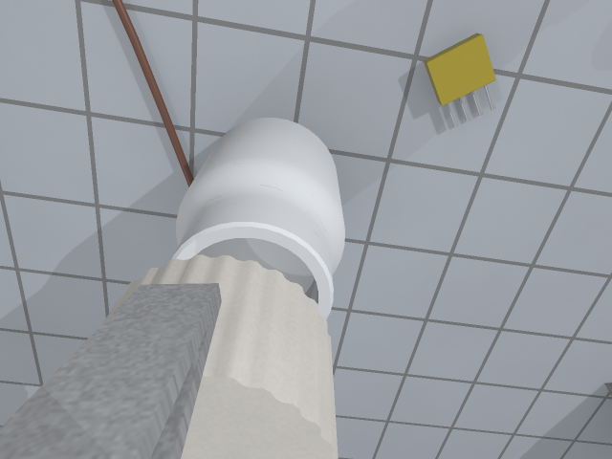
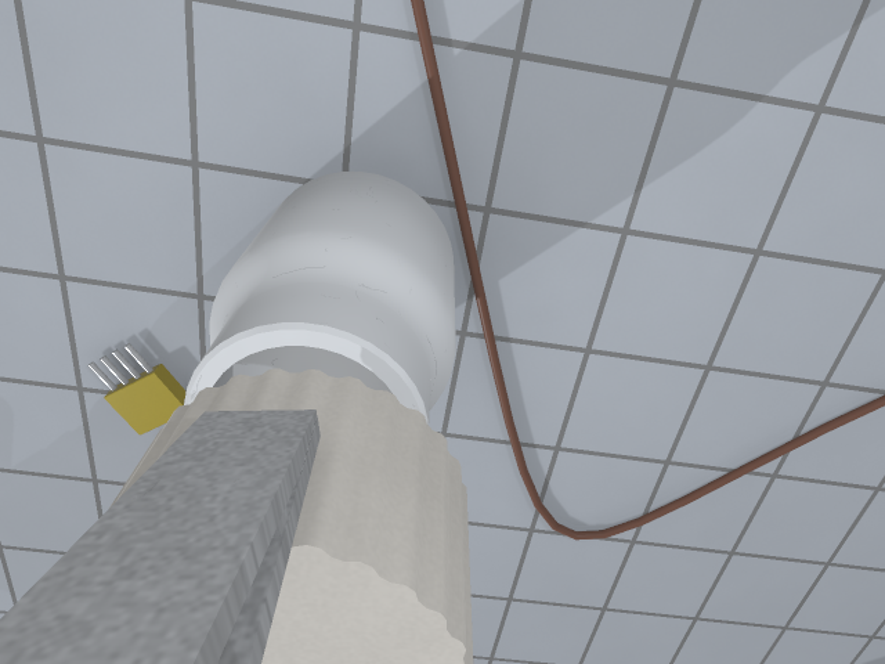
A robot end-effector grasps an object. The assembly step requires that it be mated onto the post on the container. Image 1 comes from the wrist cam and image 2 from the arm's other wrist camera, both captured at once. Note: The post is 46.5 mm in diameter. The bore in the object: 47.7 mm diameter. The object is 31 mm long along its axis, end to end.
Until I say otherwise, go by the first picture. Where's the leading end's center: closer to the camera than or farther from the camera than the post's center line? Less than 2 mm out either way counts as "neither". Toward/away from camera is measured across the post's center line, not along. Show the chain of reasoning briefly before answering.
The first picture: leading end at (222, 346), post at (249, 297)
The second picture: leading end at (310, 501), post at (306, 432)
Let g be the gap along the axis, d the offset away from the first picture's camera, and s the offset to the right in the first picture
s ≈ -4.1 mm
In the first picture it looks 12.4 mm out along the axis: 0.62 g + 0.78 d + 0.02 s = 12.4
In the second picture it looks 10.6 mm out along the axis: 0.64 g - 0.76 d + 0.08 s = 10.6
Solving: g = 18.6 mm, d = 1.3 mm
Answer: neither
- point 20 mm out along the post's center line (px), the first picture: (239, 350)
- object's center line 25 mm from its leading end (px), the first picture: (198, 442)
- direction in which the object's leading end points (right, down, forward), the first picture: [-0.01, -0.49, 0.87]
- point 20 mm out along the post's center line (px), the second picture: (282, 508)
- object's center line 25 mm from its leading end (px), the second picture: (272, 640)
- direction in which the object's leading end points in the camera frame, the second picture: [-0.01, -0.49, 0.87]
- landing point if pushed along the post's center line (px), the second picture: (328, 431)
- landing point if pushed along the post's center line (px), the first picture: (234, 298)
